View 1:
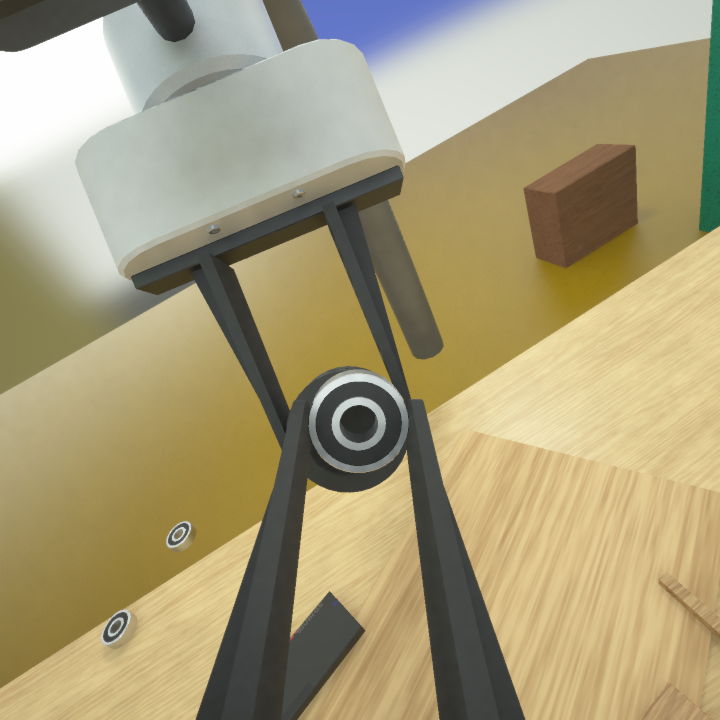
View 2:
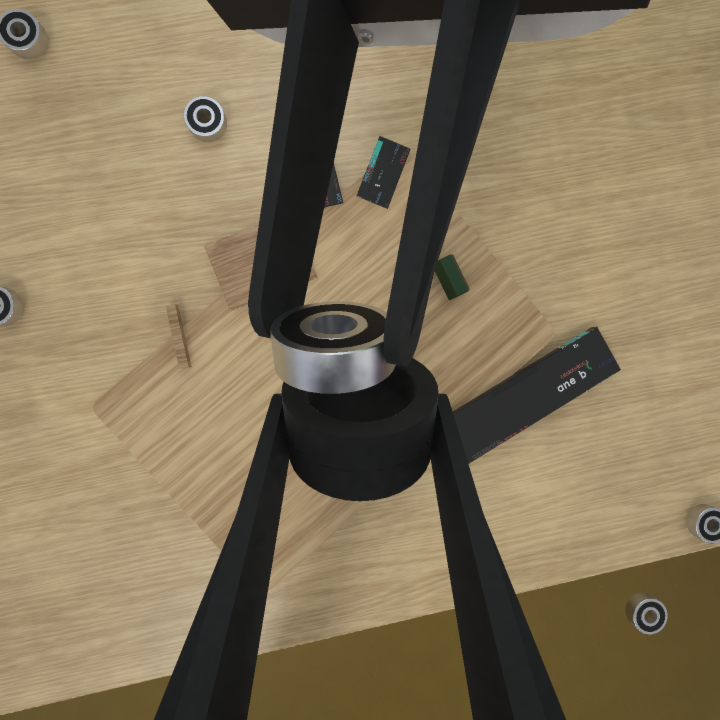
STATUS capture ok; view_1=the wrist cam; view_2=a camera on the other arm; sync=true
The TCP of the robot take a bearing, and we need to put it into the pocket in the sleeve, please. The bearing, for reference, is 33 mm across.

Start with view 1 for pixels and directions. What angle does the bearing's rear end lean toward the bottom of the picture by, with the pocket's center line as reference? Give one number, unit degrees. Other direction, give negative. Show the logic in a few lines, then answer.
Leading end at (357, 416)
10 mm back along its center line: (358, 423)
If it were straight, that would be at (357, 422)
The difference has a component of 1.3 px toward the bottom of the picture
At about 3.03 px/mm, that's 1.3 / 3.03 = 0.4 mm
Its rear end leans asin(0.4 / 10) = 2° that way, so its leading end points toward the top of the picture
Answer: +2
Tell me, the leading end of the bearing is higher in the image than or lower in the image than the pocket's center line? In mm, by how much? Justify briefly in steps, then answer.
Leading end at (357, 416), pocket at (347, 432)
Gap along the axis ≈ 12.8 mm
Pushed straight in, it lands at (357, 409)
Its miss has a component of 22.4 px toward the top of the picture
Scale that way ≈ 2.61 px/mm
Offset = 22.4 / 2.61 = 8.6 mm
Answer: Higher, 8.6 mm
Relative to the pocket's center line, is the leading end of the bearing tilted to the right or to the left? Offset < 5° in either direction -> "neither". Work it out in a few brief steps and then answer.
Leading end at (357, 416)
10 mm back along its center line: (358, 423)
If it were straight, that would be at (357, 422)
The difference has a component of 0.9 px to the right
At about 3.07 px/mm, that's 0.9 / 3.07 = 0.3 mm
Its rear end leans asin(0.3 / 10) = 2° that way, so its leading end points to the left
Answer: neither
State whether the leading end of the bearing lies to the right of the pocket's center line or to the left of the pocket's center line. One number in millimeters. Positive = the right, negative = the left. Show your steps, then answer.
Leading end at (357, 416), pocket at (347, 432)
Gap along the axis ≈ 12.8 mm
Pushed straight in, it lands at (357, 409)
Its miss has a component of 10.0 px to the right
Scale that way ≈ 2.63 px/mm
Offset = 10.0 / 2.63 = 3.8 mm
Answer: +3.8
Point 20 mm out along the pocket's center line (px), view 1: (346, 445)
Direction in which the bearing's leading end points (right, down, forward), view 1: [-0.03, -0.10, 0.99]
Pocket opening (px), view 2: (360, 384)
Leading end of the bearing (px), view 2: (335, 360)
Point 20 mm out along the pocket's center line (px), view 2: (360, 326)
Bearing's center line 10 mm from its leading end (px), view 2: (333, 327)
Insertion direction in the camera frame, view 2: [0.00, 0.85, 0.53]
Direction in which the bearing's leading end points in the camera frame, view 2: [0.01, 0.87, 0.48]
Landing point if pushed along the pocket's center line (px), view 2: (336, 397)
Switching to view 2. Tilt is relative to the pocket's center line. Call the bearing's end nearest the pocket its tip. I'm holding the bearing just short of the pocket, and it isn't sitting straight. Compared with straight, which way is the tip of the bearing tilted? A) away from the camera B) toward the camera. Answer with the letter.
B
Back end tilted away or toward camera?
away
